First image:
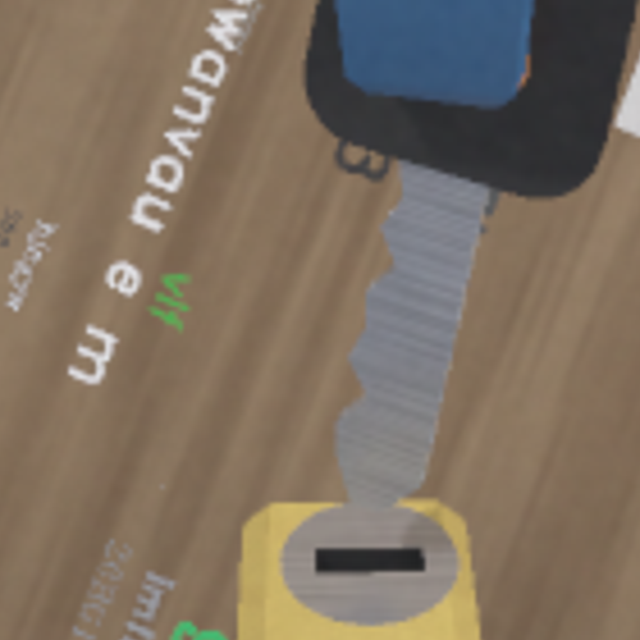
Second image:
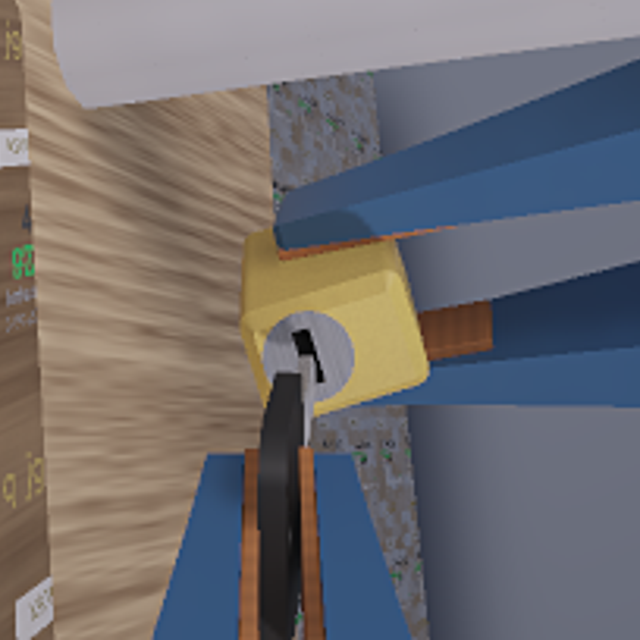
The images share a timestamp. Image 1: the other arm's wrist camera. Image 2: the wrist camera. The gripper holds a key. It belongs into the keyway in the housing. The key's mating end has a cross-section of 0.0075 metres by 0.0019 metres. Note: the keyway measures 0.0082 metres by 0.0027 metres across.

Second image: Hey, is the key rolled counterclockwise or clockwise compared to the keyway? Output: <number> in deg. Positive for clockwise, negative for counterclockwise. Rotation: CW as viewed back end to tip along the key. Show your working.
Across its tip, its midline runs from [301, 376] to [315, 377]
Matched to the keyway, that would run from [302, 378] to [315, 375]
So it's rolled about 17° clockwise
Final answer: +17
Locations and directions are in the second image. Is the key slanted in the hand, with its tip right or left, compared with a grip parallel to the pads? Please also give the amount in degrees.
right, 6°
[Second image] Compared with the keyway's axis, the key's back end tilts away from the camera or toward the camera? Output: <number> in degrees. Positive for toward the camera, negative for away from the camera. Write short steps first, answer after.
Tip at [308, 376]
30 mm back along its center line: [289, 472]
If it were straight, that would be at [317, 519]
The difference has a component of 45.3 px toward the camera
At about 8.47 px/mm, that's 45.3 / 8.47 = 5.3 mm
Its back end leans asin(5.3 / 30) = 10° that way, so its tip points away from the camera
Final answer: +10
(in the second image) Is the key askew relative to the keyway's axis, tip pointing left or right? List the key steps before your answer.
Tip at [308, 376]
30 mm back along its center line: [289, 472]
If it were straight, that would be at [317, 519]
The difference has a component of 24.7 px left
At about 8.53 px/mm, that's 24.7 / 8.53 = 2.9 mm
Its back end leans asin(2.9 / 30) = 6° that way, so its tip points right
Final answer: right
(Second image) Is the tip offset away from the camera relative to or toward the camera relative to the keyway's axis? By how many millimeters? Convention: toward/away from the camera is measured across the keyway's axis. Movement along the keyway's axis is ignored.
away, 0.2 mm
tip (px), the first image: [367, 500]
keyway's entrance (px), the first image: [369, 560]
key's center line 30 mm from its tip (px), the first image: [449, 122]
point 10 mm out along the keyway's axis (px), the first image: [370, 439]
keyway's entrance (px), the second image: [308, 357]
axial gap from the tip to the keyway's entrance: 4.8 mm
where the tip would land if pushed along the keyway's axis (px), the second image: [307, 358]
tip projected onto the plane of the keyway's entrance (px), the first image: [367, 558]
